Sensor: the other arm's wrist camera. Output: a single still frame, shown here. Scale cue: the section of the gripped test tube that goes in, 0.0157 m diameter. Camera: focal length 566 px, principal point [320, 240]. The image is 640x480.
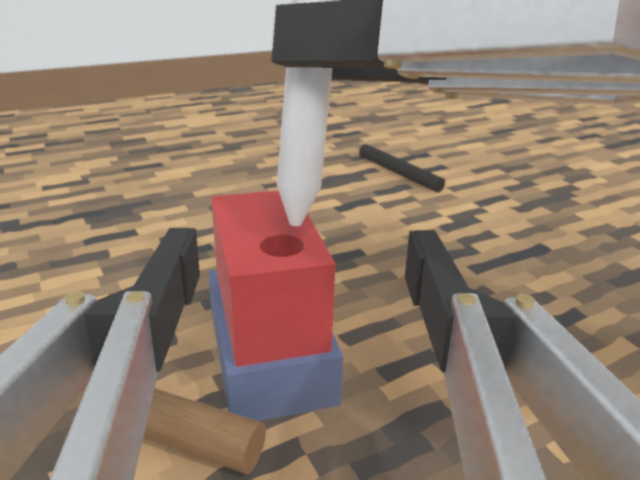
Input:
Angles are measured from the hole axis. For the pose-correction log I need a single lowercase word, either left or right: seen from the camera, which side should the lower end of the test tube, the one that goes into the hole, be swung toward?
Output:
right
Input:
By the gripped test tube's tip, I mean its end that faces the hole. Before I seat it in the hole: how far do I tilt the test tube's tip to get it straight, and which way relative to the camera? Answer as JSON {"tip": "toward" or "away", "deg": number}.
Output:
{"tip": "away", "deg": 21.3}
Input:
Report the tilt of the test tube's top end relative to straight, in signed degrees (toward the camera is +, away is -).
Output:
-21.3°
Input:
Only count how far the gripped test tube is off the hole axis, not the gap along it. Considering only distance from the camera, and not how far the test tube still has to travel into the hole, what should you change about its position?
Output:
Move it farther from the camera
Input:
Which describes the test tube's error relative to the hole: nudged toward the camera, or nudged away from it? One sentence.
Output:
It's nudged toward the camera.
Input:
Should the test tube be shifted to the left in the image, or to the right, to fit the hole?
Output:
It should be shifted to the left.
